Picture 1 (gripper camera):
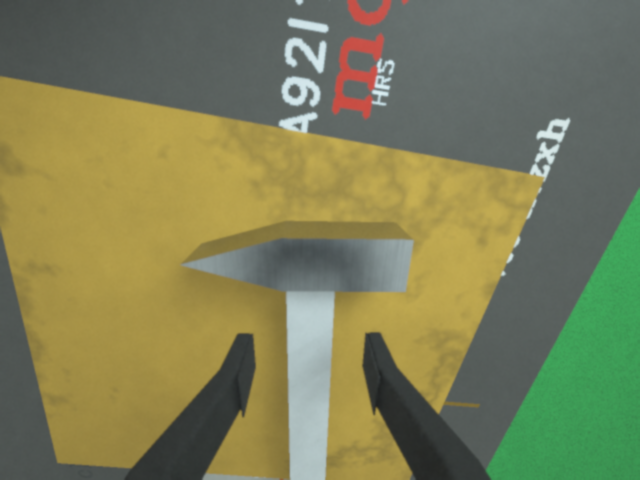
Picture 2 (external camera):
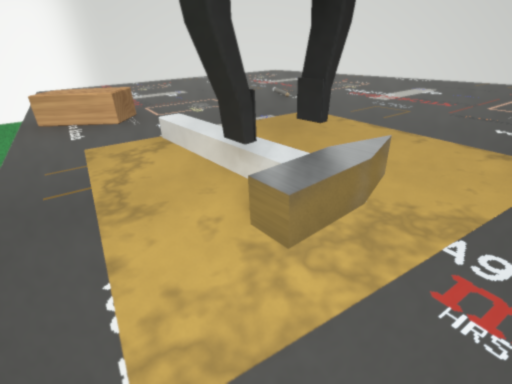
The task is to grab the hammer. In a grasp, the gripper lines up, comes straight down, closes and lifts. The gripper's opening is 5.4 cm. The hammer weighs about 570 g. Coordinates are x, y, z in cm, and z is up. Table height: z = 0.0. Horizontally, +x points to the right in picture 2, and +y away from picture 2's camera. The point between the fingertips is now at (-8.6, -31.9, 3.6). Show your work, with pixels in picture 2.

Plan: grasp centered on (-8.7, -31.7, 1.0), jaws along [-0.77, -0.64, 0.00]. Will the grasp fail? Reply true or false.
Open fingertips: (245, 177) and (304, 156)
Their height above the table: 1.0 cm
Way in: clear.
The fingers overlap it by 1.0 cm from their tips.
Width at the pads: 2.4 cm
Once gripped, the pads press on it head-on.
Weight: about 570 g
Center of mass: (310, 177), 3.2 cm horizontally from the middle of where it's gripped
The pads can hold that.
Answer: false
